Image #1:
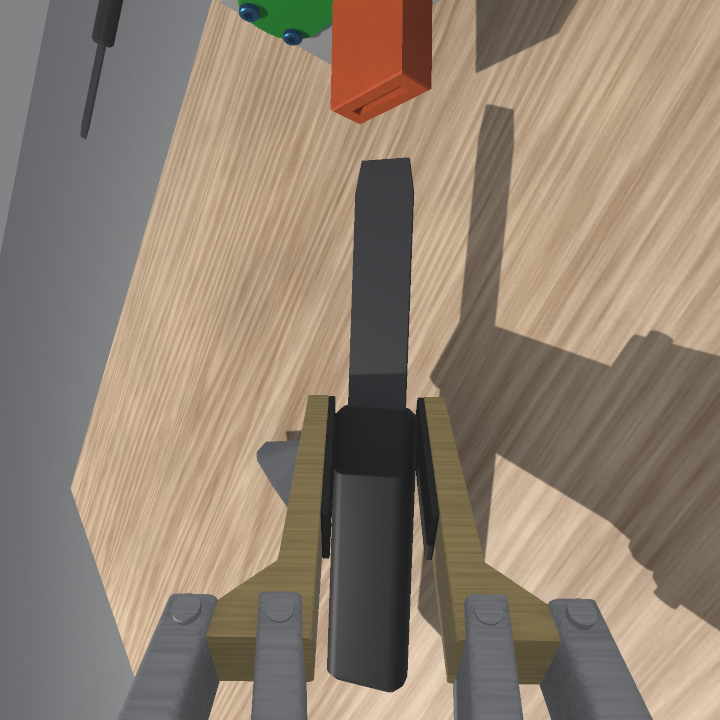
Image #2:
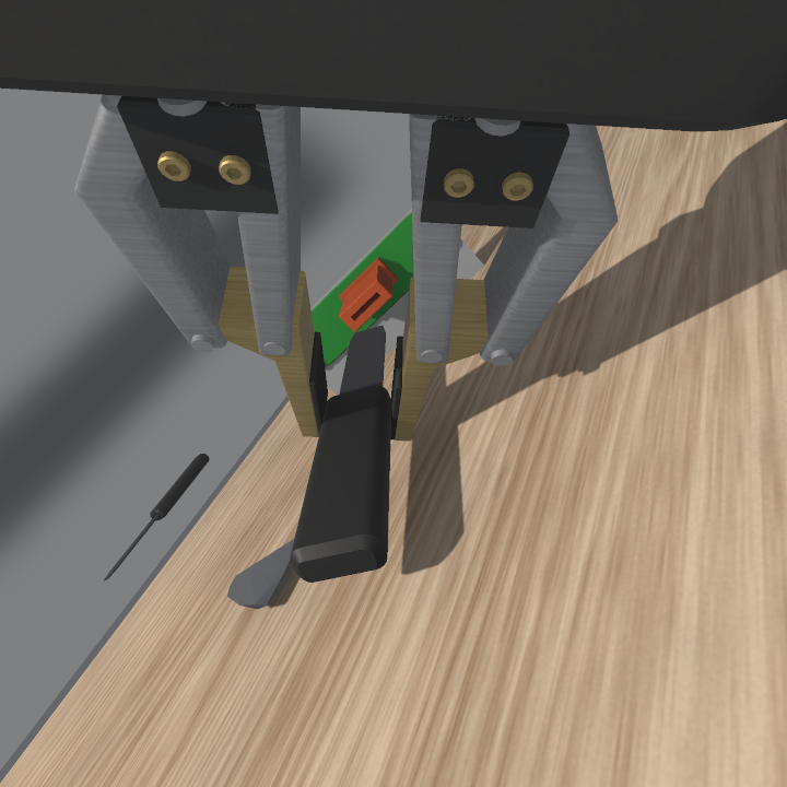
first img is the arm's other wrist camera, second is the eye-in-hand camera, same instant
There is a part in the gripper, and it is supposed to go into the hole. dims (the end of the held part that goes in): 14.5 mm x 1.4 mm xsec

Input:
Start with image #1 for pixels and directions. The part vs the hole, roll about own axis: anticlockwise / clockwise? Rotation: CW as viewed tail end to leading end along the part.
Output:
clockwise
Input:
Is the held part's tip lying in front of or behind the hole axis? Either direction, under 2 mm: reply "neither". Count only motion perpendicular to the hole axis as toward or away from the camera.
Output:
behind
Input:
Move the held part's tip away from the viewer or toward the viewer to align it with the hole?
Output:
toward
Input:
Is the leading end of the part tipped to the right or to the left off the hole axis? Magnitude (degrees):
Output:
right, 1.3°
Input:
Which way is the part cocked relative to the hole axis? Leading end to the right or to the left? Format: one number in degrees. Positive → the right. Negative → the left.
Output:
1.3
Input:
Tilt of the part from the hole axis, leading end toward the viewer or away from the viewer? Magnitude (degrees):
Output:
toward, 6.2°
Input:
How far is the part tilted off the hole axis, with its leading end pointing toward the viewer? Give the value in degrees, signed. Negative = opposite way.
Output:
6.2
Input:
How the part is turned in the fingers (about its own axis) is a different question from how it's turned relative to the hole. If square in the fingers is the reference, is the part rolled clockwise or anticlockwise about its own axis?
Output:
anticlockwise
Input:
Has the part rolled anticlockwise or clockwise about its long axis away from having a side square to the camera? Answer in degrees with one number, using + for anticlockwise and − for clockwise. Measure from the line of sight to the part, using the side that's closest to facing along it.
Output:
17.0
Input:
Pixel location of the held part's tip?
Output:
[385, 159]
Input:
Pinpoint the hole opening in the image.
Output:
[379, 101]
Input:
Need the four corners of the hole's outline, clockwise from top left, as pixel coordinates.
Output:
[352, 111], [400, 85], [408, 90], [359, 115]
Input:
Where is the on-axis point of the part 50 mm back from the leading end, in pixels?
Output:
[378, 365]
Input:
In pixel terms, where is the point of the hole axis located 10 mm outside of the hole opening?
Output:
[378, 143]
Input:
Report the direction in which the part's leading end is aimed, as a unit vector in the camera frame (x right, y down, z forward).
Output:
[0.03, -1.00, -0.04]
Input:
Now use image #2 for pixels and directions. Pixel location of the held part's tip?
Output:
[369, 329]
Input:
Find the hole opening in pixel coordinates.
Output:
[365, 306]
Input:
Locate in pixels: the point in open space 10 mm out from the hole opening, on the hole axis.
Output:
[364, 312]
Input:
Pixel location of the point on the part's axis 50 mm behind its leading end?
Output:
[361, 386]
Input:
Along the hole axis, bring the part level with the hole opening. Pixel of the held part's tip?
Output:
[369, 322]
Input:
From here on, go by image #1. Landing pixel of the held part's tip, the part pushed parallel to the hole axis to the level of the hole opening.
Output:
[386, 116]
